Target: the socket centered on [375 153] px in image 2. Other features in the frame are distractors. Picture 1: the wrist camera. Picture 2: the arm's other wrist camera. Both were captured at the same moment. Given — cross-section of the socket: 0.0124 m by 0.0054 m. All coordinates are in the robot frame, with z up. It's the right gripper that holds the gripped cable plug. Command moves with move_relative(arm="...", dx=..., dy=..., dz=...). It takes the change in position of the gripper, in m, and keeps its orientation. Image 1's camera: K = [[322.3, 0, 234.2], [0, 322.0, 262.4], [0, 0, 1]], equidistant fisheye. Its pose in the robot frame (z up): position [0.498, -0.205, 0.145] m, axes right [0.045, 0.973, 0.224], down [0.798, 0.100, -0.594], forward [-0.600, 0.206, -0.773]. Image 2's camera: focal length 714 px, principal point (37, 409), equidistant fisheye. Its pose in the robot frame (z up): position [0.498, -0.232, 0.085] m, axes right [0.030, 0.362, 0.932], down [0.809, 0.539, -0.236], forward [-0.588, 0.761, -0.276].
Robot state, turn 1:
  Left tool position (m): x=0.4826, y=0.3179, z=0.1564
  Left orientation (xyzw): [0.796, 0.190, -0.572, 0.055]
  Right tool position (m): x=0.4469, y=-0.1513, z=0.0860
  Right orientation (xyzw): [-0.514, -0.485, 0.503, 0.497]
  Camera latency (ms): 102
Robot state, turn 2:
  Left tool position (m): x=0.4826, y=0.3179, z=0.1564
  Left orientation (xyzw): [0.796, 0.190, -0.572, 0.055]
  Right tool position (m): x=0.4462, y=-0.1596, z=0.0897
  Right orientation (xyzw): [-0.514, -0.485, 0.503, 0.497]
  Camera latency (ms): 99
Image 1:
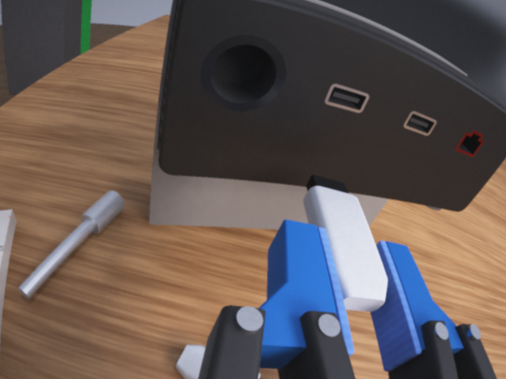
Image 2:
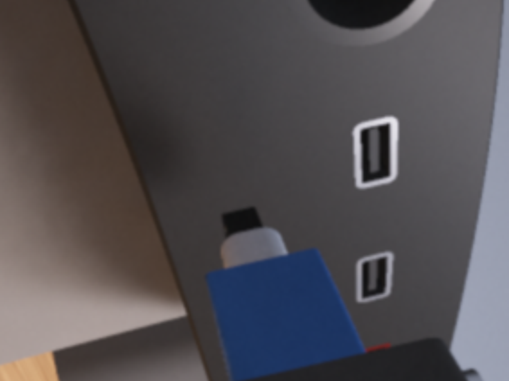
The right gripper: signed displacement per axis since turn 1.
x=-0.0007, y=-0.0083, z=0.0037
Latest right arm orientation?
[-0.514, -0.485, 0.503, 0.497]
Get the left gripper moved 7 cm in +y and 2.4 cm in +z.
move_relative(arm="left", dx=0.0000, dy=0.0700, dz=0.0240)
